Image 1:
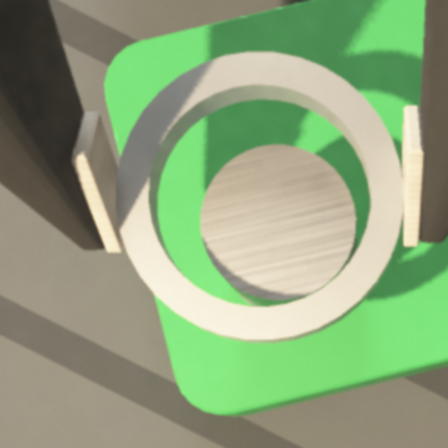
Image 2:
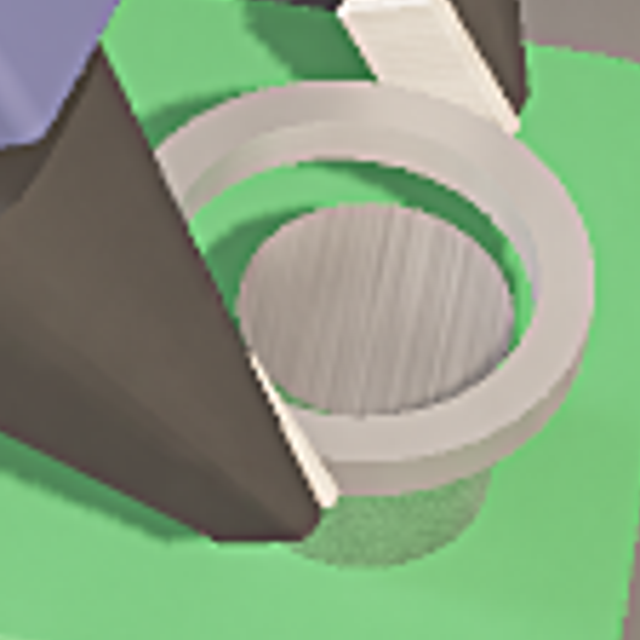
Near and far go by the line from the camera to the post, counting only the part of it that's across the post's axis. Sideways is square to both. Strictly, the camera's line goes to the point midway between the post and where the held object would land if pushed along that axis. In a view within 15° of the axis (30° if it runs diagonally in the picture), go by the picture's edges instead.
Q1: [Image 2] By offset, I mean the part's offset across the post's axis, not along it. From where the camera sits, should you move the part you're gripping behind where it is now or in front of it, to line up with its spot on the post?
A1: Behind
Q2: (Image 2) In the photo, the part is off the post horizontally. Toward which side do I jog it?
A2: The right side
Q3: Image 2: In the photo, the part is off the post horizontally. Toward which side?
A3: The left side
